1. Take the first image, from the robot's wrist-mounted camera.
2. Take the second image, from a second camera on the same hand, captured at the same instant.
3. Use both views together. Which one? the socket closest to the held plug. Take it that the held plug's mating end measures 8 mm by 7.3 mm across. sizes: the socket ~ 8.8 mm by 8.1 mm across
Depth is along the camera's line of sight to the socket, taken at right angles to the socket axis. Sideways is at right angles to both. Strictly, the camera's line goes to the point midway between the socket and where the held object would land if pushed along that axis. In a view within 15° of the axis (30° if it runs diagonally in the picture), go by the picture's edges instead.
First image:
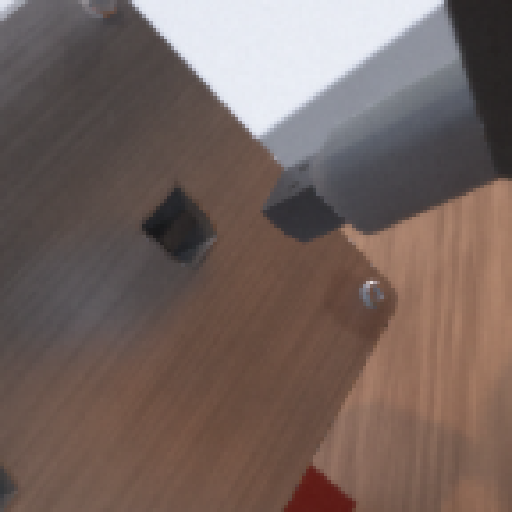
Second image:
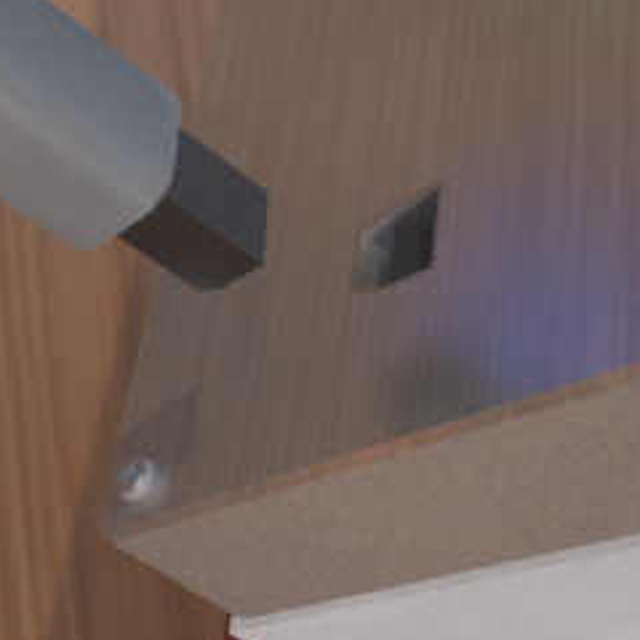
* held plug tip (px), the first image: [291, 210]
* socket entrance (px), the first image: [183, 228]
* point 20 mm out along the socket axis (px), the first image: [276, 180]
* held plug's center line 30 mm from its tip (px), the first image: [459, 128]
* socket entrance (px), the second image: [395, 243]
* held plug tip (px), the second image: [235, 249]
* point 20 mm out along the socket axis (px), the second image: [230, 114]
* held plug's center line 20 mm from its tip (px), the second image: [54, 123]
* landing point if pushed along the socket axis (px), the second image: [331, 319]
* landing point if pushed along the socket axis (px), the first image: [238, 236]
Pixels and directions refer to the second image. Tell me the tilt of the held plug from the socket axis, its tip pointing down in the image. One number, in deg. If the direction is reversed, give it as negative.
-1
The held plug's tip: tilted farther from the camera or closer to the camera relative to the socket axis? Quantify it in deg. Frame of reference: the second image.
farther, 1°
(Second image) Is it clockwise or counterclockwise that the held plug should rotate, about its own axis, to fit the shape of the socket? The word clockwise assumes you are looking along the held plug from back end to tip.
clockwise
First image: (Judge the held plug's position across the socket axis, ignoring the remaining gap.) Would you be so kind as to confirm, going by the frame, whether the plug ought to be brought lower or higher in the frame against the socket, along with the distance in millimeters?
Higher, 4.0 mm
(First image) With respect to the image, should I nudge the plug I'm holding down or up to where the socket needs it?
up
